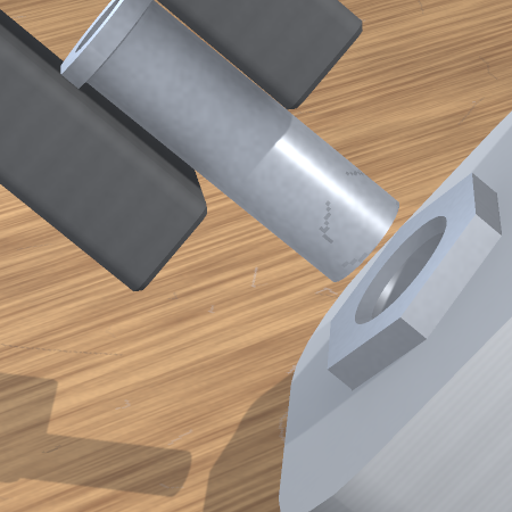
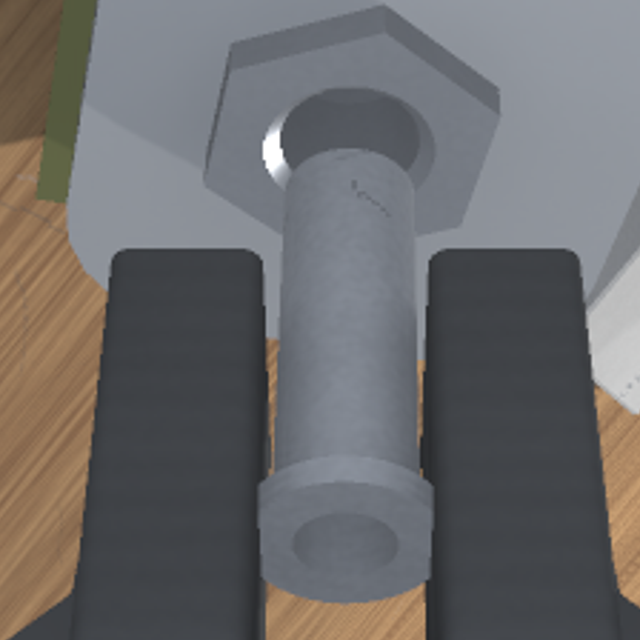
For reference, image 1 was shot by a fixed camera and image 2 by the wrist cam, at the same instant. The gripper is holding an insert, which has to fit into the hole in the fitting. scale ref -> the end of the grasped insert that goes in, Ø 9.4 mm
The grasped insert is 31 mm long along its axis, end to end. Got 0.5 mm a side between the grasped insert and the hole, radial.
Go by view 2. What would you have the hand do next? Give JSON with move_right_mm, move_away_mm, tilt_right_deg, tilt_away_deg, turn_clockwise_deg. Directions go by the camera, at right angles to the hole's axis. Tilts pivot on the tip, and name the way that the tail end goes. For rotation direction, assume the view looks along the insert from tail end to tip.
{"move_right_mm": 0.0, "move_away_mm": -0.4, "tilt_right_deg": 0, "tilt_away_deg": 0, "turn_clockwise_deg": 0}
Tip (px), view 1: [365, 241]
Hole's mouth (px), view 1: [400, 269]
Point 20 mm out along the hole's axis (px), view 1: [233, 132]
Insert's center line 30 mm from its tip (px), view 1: [109, 32]
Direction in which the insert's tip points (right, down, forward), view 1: [0.77, 0.62, 0.19]
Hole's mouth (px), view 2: [349, 152]
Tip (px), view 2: [349, 196]
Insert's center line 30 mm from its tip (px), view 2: [345, 528]
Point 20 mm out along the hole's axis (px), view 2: [349, 353]
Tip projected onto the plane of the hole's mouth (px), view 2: [349, 156]
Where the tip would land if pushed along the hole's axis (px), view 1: [400, 270]
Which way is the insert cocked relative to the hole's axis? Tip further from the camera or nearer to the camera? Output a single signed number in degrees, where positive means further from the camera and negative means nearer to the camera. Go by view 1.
0.0
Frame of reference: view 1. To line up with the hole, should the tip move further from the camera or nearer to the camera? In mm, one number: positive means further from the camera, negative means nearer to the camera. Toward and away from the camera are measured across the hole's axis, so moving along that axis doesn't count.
0.4
